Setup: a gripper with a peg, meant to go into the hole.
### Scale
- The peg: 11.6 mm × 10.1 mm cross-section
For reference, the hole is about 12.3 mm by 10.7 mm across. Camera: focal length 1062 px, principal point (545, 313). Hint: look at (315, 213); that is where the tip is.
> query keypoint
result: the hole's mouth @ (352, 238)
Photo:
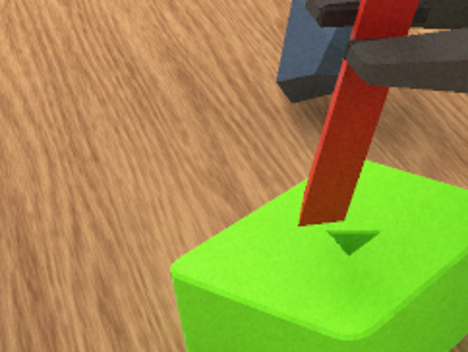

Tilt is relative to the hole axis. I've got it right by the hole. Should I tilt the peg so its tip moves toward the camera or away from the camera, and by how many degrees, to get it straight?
Tip toward the camera, 13.5°
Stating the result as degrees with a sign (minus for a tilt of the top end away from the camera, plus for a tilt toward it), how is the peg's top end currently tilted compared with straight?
+13.5°
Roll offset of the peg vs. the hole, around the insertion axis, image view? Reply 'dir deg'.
cw 26.2
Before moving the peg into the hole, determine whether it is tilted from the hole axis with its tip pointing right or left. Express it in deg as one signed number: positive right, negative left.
-17.5
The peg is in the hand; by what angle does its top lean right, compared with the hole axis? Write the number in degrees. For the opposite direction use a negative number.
17.5
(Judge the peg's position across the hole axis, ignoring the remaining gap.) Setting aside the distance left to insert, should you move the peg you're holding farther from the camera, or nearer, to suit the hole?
Farther
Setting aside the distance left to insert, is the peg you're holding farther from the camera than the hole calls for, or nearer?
Nearer
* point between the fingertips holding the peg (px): (332, 33)
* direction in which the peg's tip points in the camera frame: [-0.37, 0.66, 0.65]
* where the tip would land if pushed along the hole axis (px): (319, 250)
